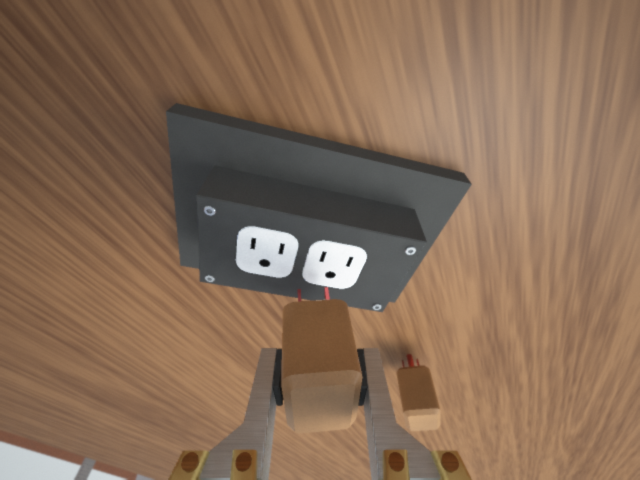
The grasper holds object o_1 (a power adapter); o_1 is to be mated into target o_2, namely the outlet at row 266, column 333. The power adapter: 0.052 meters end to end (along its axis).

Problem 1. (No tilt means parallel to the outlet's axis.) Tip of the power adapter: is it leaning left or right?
Left.
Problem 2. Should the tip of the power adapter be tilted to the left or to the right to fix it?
The tip should be tilted to the right.
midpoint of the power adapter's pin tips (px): (312,299)
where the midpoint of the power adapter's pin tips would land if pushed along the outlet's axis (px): (313,287)
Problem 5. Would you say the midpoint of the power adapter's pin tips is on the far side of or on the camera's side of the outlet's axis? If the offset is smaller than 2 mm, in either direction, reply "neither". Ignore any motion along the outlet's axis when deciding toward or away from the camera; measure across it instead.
far side
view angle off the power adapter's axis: 47 degrees
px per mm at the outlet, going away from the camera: 1.5
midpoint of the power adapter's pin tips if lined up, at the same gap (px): (333,279)
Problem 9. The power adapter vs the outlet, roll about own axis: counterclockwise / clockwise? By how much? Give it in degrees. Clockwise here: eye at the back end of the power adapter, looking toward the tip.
counterclockwise, 13 degrees
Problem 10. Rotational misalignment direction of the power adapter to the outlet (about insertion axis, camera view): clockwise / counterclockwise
counterclockwise
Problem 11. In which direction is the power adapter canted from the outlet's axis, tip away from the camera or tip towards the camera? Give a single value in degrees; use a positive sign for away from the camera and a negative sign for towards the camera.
5
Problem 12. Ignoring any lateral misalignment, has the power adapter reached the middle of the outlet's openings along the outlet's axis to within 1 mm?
no
